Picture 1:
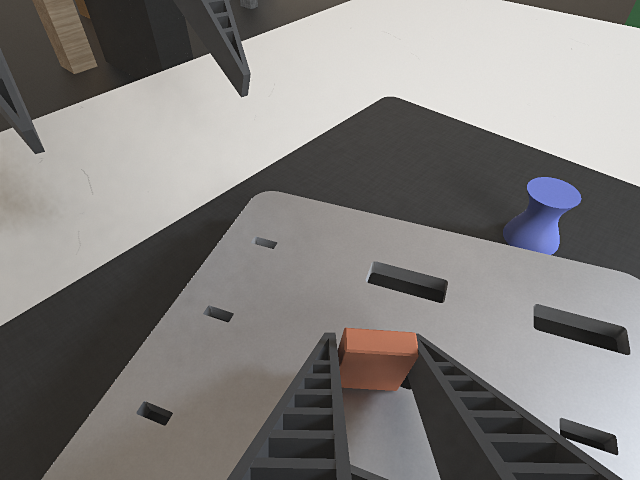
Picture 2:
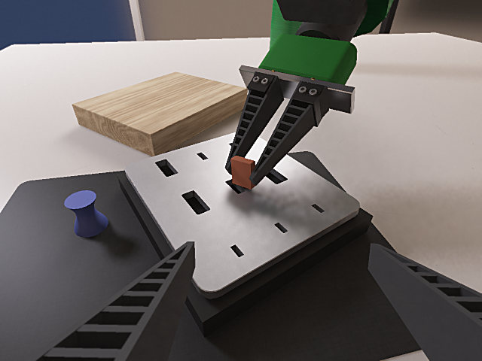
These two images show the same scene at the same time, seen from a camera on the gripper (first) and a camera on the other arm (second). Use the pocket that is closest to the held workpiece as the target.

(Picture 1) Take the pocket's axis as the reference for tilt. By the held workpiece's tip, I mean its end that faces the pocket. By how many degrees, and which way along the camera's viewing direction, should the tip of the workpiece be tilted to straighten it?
2° toward the camera

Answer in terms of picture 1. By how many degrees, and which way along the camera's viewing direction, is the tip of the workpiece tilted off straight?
2° away from the camera

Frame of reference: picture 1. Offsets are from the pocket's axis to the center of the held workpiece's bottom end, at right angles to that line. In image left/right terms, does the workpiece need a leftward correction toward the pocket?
No

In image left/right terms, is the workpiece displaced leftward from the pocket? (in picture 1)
Yes

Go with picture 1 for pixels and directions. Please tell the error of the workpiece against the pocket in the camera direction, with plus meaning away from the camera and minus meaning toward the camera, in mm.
-5 mm

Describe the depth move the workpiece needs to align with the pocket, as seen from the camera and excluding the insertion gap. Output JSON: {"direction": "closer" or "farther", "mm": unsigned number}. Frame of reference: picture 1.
{"direction": "farther", "mm": 5}

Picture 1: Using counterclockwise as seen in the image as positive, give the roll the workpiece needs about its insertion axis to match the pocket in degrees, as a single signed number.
-20

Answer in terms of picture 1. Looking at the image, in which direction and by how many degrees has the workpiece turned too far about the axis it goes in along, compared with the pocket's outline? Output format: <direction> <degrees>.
counterclockwise 20

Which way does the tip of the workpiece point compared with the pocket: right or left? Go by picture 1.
Left

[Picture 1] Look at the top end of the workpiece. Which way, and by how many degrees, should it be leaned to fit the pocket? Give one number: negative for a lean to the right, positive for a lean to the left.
+7°
